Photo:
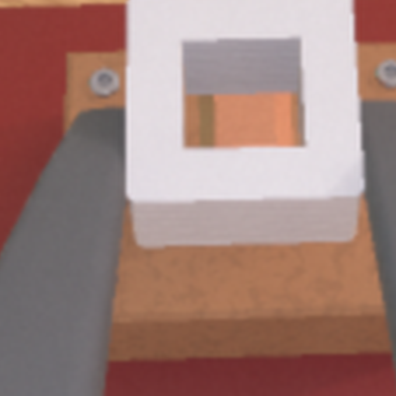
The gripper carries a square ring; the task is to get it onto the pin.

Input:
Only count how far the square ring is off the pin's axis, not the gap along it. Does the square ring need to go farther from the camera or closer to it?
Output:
Farther from the camera, by 11.9 mm.

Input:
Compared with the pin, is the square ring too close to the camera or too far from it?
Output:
Too close
